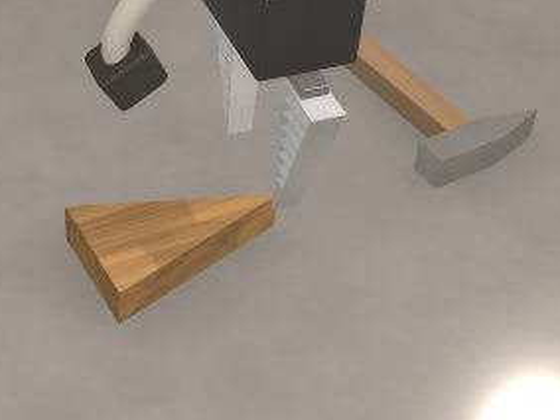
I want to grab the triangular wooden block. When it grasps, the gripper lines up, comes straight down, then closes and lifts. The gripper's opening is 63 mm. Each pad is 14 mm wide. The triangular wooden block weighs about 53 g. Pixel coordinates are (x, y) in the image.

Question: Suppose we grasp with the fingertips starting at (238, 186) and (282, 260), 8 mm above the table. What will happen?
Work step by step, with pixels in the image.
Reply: Way in: clear.
The fingers overlap it by 15 mm from their tips.
Width at the pads: 11 mm
Once gripped, the pads press on it about 20° from head-on.
Weight: about 53 g
Center of mass: (154, 245), 62 mm horizontally from the middle of where it's gripped
The pads can hold that.
Answer: It's held firmly, and lifts cleanly.
